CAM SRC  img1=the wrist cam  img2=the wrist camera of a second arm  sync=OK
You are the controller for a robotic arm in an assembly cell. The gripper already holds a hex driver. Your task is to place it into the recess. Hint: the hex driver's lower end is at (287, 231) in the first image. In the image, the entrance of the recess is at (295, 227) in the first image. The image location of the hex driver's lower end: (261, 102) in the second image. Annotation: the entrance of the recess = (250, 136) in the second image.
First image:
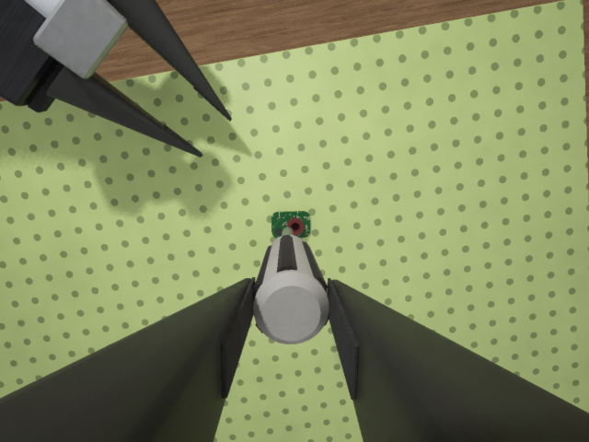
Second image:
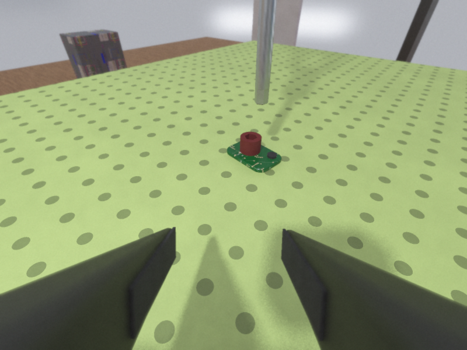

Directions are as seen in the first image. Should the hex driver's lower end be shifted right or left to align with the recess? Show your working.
Tip at (287, 231), recess at (295, 227)
Gap along the axis ≈ 28.8 mm
Pushed straight in, it lands at (288, 226)
Its miss has a component of 7.3 px left
Scale that way ≈ 1.01 px/mm
Offset = 7.3 / 1.01 = 7.2 mm
So: Right
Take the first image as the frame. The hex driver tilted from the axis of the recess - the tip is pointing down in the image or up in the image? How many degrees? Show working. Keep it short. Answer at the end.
Tip at (287, 231)
50 mm back along its center line: (288, 243)
If it were straight, that would be at (285, 243)
The difference has a component of 0.0 px up in the image
At about 1.46 px/mm, that's 0.0 / 1.46 = 0.0 mm
Its tail end leans asin(0.0 / 50) = 0° that way
So: 0°
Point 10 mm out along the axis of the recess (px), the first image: (295, 228)
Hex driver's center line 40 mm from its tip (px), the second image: (265, 32)
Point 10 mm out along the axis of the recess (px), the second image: (251, 124)
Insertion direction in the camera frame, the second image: [-0.01, 0.78, 0.63]
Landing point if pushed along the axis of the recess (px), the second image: (257, 140)
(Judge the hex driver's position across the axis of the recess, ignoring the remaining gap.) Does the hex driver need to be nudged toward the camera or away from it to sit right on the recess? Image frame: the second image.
Away from it
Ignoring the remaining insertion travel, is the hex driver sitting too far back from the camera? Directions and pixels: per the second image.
No.
